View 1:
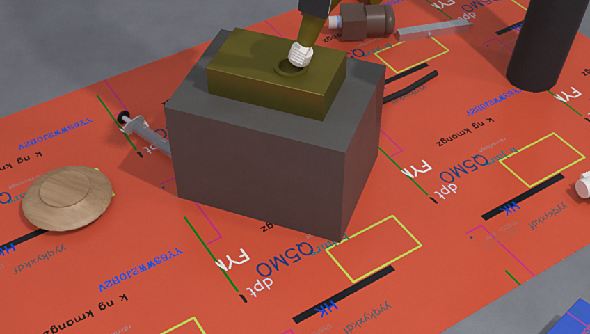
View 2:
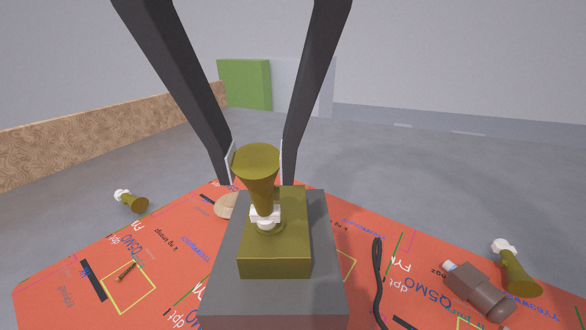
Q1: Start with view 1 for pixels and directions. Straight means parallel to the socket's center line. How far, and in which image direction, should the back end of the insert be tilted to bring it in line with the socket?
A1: 16° to the left

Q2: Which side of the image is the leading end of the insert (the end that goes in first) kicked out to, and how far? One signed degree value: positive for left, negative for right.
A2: 16°

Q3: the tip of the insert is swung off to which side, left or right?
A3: left

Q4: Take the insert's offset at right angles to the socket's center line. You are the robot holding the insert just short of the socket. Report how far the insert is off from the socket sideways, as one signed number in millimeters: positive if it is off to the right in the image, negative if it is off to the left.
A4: +5.5 mm

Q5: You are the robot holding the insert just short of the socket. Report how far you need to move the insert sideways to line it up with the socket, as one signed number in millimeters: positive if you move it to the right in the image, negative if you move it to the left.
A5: -5.5 mm

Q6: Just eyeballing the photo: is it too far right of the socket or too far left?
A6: It's too far right.

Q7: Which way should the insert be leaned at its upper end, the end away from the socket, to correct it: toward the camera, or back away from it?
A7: Back away from it

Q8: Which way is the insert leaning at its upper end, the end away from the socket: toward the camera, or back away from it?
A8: Toward the camera

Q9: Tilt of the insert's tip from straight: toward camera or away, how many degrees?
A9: Away, 6°

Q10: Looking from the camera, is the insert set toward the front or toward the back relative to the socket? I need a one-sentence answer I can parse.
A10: It is set toward the front.

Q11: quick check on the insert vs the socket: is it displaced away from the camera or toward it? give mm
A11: toward the camera, 3.7 mm
